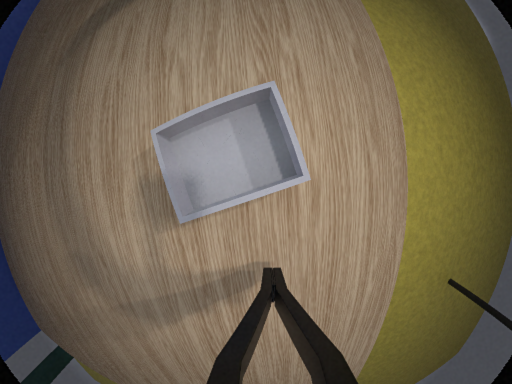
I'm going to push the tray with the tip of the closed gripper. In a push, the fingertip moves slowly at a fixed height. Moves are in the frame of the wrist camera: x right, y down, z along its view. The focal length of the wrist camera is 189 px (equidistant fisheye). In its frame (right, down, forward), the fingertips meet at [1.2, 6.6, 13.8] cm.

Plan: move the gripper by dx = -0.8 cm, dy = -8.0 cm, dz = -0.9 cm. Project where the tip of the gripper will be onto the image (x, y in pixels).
[262, 172]

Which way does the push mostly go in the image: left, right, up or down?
up

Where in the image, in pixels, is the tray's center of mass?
[228, 153]

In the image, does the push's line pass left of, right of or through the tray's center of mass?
Right of it

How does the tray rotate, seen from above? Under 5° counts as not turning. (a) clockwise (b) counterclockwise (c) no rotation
b
